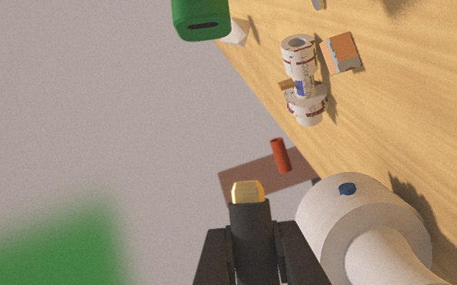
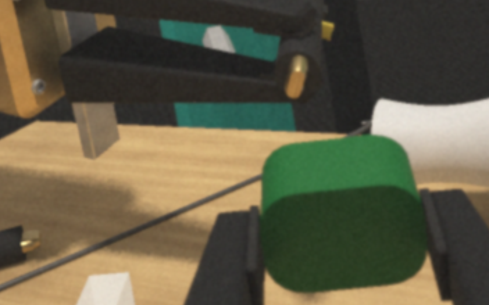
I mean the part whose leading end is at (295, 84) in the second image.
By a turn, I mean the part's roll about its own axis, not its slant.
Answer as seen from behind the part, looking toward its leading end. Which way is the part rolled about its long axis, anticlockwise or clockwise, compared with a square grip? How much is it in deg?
20 deg anticlockwise
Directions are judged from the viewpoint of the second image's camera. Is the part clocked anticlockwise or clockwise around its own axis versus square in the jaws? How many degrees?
20 deg clockwise
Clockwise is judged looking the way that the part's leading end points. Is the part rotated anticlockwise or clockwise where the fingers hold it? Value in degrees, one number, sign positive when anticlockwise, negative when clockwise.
+20
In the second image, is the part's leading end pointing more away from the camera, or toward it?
Toward
